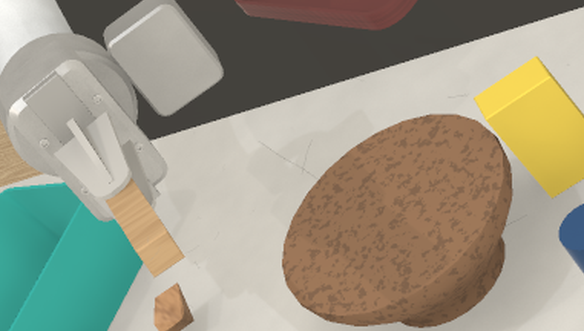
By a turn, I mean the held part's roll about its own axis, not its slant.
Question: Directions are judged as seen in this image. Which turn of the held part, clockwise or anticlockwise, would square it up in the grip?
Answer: anticlockwise
